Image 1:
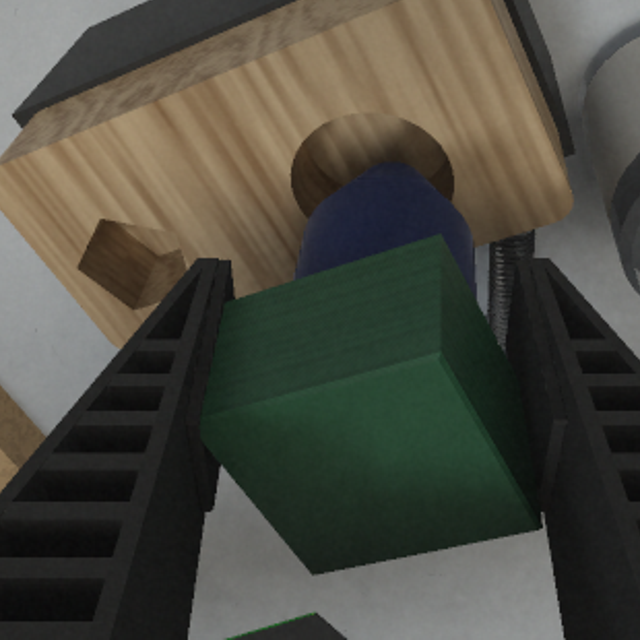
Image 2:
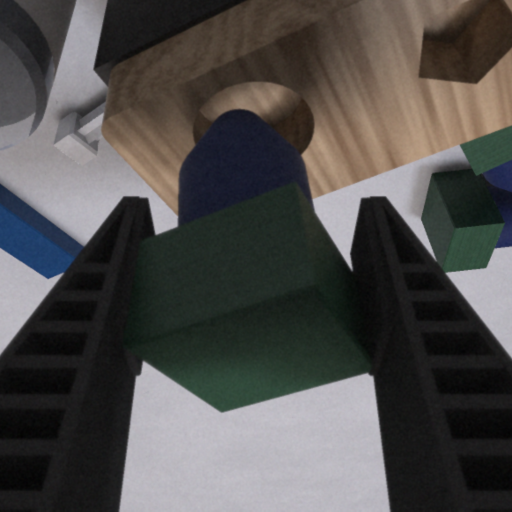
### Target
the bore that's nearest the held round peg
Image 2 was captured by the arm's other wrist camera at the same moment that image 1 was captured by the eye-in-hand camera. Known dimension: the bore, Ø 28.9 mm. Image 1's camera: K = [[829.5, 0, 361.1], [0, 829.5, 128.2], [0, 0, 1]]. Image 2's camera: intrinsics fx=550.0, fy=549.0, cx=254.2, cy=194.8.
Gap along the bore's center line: 0 mm

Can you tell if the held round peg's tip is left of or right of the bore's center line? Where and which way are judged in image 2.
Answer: Left

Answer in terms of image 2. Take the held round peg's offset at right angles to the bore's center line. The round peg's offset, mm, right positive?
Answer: -4 mm
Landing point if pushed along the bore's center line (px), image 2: [238, 129]
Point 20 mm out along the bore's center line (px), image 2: [261, 193]
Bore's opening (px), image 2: [254, 132]
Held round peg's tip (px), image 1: [392, 190]
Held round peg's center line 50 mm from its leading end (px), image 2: [255, 317]
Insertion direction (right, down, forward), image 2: [-0.08, -0.73, 0.68]
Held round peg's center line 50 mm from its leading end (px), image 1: [373, 422]
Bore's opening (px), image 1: [371, 183]

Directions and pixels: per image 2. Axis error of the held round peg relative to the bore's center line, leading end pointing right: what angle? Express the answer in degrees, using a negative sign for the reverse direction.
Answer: 0
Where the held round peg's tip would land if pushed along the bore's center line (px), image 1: [392, 190]

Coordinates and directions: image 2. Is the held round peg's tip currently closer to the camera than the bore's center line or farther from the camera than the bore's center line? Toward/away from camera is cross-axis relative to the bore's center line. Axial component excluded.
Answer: Closer

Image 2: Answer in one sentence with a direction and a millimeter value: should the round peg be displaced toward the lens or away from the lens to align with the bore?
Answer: It should be displaced 1 mm away from the lens.
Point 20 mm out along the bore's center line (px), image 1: [362, 257]
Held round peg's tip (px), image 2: [238, 129]
